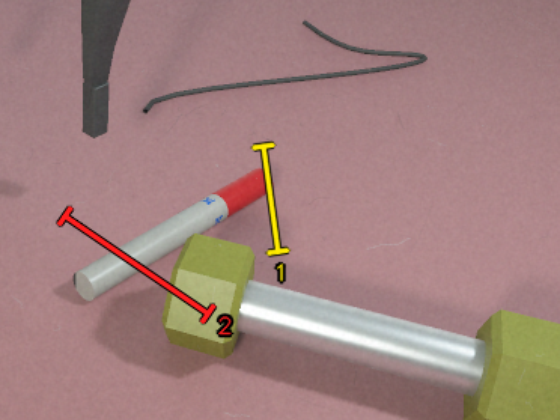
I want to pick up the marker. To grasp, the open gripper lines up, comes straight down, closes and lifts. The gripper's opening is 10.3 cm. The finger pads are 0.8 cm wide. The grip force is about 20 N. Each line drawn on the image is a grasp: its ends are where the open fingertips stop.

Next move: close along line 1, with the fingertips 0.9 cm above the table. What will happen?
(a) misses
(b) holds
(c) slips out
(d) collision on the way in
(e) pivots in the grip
c
